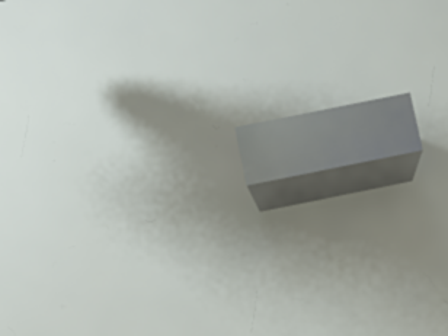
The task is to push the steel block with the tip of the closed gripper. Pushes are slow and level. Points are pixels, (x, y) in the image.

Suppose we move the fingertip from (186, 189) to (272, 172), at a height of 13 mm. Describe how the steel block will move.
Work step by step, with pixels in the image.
In the image, it goes mostly right.
The center of mass is at (330, 156).
The push's line passes through the center of mass.
Pushing right, through the center of mass, slides it with almost no turn.
Answer: It slides along with almost no turn.
